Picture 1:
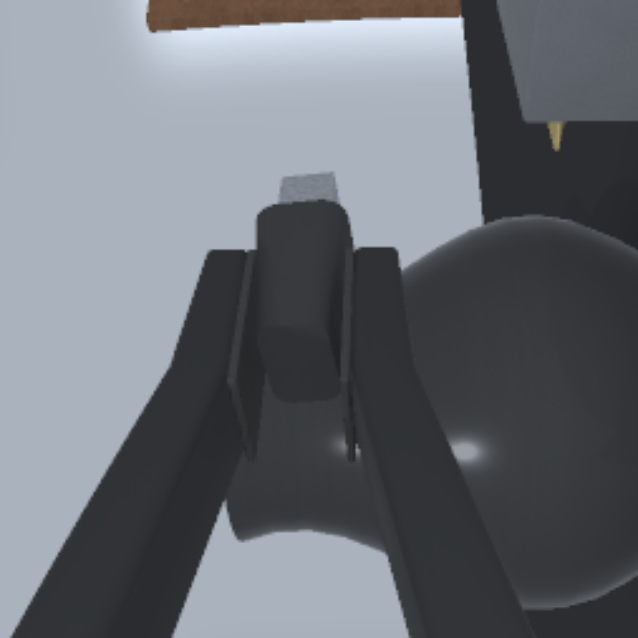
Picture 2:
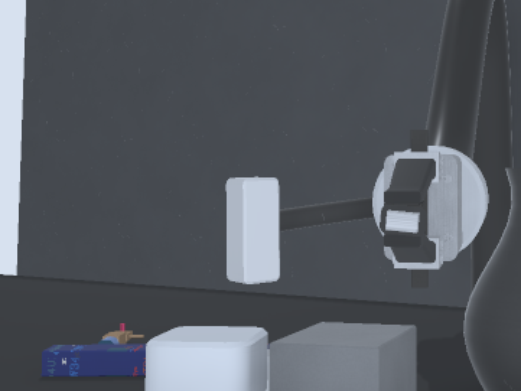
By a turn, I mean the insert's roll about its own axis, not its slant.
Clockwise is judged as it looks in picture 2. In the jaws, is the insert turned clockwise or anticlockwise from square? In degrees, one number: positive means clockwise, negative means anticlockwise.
6

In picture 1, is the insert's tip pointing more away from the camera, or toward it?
away
